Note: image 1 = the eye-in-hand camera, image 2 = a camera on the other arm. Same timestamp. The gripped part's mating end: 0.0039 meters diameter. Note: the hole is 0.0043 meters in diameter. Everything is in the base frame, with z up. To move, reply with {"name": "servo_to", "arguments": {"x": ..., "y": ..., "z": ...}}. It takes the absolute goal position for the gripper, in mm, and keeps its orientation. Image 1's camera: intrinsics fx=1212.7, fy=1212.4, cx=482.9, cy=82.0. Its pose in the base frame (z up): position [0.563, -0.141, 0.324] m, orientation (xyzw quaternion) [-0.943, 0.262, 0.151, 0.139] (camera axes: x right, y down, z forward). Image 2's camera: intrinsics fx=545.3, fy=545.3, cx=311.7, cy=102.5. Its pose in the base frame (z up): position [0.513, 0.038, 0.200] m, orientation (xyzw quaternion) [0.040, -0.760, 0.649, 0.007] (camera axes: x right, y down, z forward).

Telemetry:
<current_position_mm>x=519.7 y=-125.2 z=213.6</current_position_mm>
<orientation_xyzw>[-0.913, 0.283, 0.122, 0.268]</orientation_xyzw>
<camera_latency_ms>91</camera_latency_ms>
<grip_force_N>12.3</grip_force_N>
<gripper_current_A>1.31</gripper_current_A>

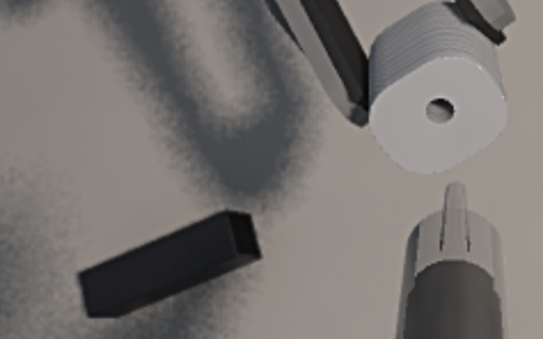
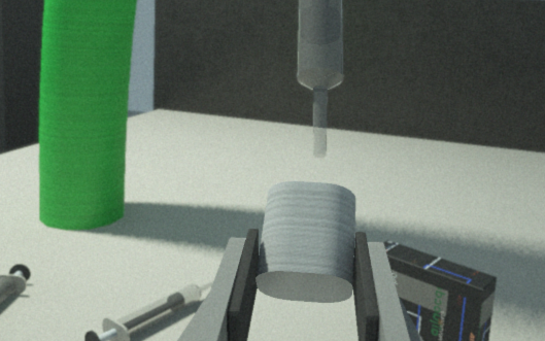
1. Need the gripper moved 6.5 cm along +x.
{"name": "servo_to", "arguments": {"x": 584.7, "y": -125.2, "z": 213.6}}
